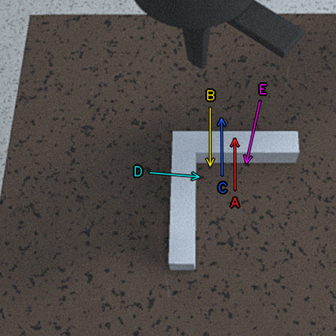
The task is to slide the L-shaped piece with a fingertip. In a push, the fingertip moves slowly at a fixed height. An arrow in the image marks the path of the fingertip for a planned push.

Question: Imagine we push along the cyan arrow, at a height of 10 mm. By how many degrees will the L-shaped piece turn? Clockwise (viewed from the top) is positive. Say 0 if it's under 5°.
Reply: 0

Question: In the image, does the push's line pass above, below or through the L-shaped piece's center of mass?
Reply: Through it

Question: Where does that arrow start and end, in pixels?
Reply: From [149, 172] to [199, 176]
